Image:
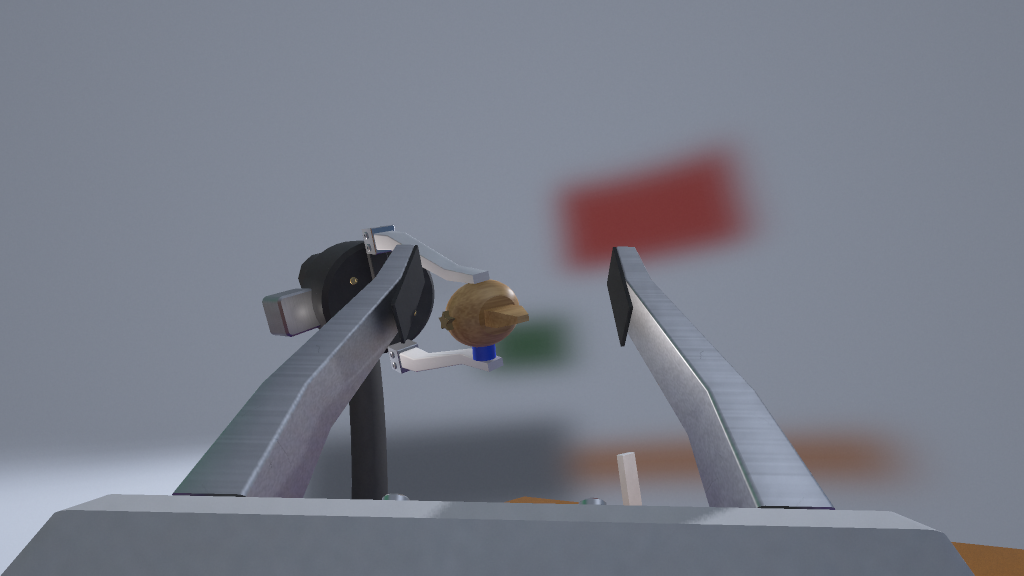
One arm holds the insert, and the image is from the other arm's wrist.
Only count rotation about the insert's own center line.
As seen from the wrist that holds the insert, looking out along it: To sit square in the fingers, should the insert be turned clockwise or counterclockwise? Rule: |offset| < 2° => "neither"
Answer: clockwise
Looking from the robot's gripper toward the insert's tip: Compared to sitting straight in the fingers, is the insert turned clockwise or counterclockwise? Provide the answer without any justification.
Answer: counterclockwise
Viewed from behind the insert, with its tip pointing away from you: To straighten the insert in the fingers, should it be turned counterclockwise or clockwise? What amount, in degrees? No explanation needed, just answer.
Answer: 6° clockwise
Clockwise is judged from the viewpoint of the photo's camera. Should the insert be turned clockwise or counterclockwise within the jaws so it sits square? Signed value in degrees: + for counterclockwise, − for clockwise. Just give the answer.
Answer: 6
